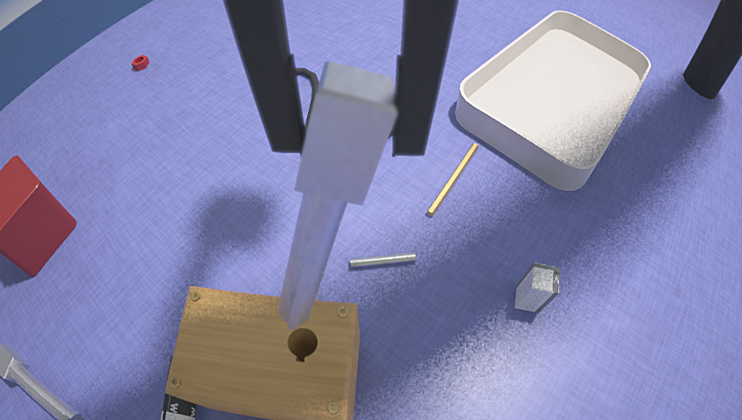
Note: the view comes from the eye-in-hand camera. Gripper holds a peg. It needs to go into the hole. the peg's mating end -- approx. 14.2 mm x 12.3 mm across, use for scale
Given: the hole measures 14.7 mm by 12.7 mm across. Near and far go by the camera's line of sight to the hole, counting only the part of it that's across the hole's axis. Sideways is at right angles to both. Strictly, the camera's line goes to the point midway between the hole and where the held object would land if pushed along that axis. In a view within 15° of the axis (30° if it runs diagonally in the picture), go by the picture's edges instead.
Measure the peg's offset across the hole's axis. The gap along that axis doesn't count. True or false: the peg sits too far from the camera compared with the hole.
True

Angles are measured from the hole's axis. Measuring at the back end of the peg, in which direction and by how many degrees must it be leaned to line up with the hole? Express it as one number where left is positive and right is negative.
+21.0°

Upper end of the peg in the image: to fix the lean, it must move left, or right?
left

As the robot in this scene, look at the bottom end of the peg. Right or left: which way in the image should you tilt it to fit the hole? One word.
right

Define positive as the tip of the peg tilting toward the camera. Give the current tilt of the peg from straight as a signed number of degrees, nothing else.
3.3

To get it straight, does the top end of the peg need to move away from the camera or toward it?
Toward
